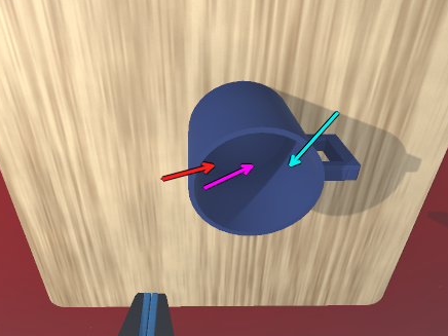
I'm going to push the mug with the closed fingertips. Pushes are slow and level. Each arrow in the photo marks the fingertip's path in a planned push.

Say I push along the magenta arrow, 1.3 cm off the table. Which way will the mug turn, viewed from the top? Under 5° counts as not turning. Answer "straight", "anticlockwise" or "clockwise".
anticlockwise

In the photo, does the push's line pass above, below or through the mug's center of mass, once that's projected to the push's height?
Below it

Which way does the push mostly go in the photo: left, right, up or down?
right
